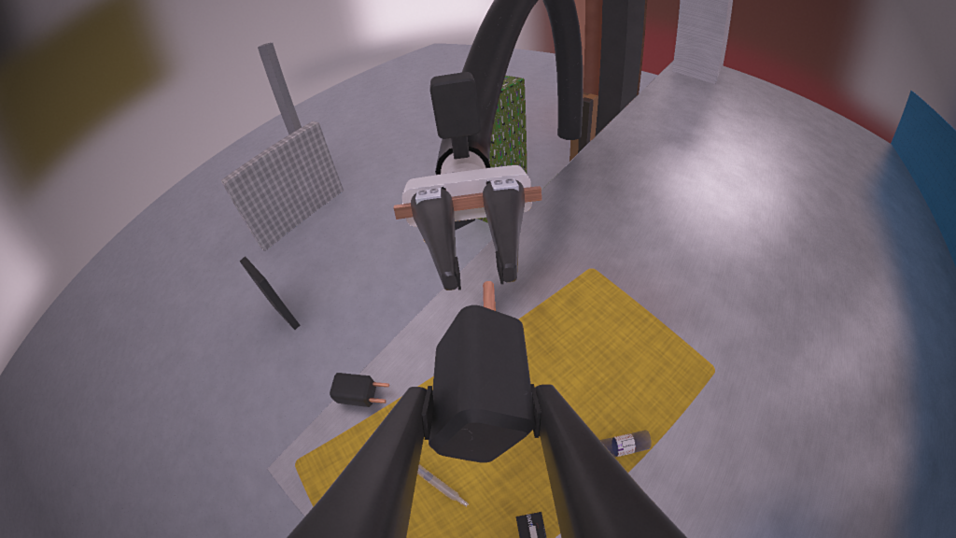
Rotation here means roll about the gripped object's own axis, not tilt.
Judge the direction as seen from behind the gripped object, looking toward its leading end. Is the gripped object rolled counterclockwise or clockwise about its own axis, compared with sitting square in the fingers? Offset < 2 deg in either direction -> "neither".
clockwise
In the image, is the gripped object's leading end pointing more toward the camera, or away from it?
away
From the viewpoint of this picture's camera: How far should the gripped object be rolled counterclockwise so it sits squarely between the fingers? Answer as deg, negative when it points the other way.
27.5
